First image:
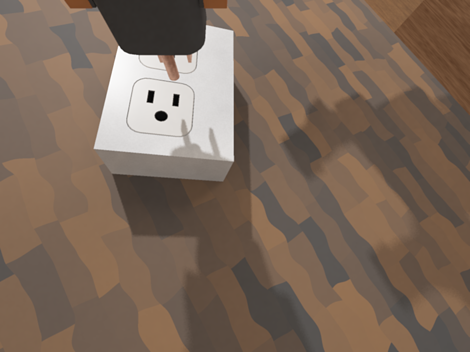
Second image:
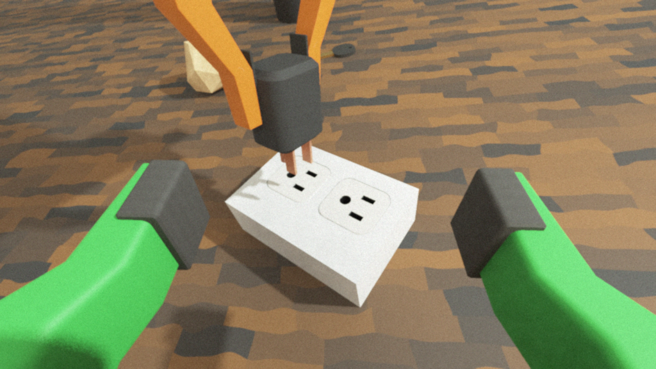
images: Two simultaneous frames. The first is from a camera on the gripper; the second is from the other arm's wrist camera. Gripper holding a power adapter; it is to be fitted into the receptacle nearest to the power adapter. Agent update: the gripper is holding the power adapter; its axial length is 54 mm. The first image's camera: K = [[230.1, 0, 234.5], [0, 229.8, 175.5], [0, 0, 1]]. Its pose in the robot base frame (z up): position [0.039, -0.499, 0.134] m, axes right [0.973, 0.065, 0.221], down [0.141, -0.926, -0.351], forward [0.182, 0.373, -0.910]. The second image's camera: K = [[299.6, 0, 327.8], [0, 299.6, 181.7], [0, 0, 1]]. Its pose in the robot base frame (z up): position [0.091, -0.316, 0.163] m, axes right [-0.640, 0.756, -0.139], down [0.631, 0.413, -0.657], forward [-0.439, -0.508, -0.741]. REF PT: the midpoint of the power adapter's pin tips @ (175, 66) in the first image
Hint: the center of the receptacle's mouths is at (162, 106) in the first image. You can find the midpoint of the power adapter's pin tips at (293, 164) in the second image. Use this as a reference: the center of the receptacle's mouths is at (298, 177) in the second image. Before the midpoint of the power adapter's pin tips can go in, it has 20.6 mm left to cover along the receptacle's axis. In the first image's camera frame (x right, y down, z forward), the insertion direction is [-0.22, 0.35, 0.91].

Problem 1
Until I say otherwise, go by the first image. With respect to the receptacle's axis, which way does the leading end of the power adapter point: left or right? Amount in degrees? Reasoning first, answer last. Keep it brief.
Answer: Leading end at (175, 66)
20 mm back along its center line: (162, 24)
If it were straight, that would be at (175, 24)
The difference has a component of 12.7 px left
At about 2.83 px/mm, that's 12.7 / 2.83 = 4.5 mm
Its upper end leans asin(4.5 / 20) = 13° that way, so its leading end points right
=> 13° right
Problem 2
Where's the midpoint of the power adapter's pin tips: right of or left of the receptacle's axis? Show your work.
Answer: Leading end at (175, 66), receptacle at (162, 106)
Gap along the axis ≈ 20.6 mm
Pushed straight in, it lands at (176, 97)
Its miss has a component of 14.3 px right
Scale that way ≈ 1.99 px/mm
Offset = 14.3 / 1.99 = 7.2 mm
=> right
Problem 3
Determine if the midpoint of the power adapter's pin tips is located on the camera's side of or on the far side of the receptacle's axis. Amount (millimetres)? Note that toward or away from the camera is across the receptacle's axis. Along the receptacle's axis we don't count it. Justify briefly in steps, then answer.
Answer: The first image: leading end at (175, 66), receptacle at (162, 106)
The second image: leading end at (293, 164), receptacle at (298, 177)
Let g be the gap along the axis, d the offset away from the first image's camera, and s the offset to the right in the first image
s ≈ 7.2 mm
In the first image it looks 17.0 mm out along the axis: 0.6 g + 0.8 d - 0.04 s = 17.0
In the second image it looks 7.7 mm out along the axis: 0.7 g - 0.5 d - 0.51 s = 7.7
Solving: g = 20.6 mm, d = 6.1 mm
=> 6.1 mm to the far side
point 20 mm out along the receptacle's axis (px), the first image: (159, 77)
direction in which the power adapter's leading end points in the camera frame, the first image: [0.00, 0.32, 0.95]
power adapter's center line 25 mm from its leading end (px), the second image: (287, 122)
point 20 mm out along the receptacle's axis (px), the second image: (291, 153)
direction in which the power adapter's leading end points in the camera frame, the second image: [0.04, 0.80, 0.60]
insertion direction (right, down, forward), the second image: [0.14, 0.66, 0.74]
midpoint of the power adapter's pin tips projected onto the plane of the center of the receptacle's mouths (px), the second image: (300, 188)
